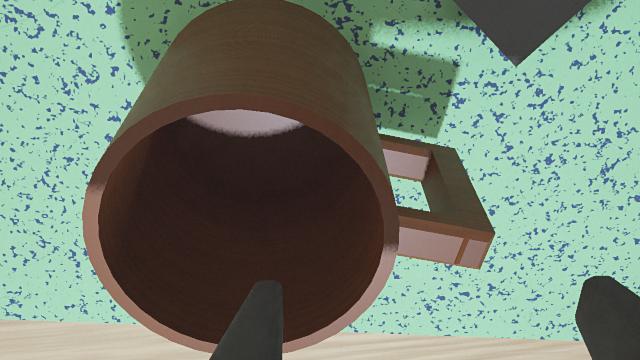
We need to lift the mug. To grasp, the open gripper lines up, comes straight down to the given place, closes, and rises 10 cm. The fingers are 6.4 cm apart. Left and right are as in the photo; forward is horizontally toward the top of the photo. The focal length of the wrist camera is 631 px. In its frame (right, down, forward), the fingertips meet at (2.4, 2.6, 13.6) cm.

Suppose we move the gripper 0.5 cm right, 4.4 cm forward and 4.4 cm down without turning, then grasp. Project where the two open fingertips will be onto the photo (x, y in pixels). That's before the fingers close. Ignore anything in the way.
(303, 40) and (566, 38)

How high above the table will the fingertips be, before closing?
5.4 cm

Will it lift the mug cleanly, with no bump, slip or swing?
No

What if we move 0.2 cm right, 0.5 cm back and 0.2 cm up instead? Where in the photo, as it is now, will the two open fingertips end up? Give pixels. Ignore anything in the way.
(293, 327) and (588, 322)
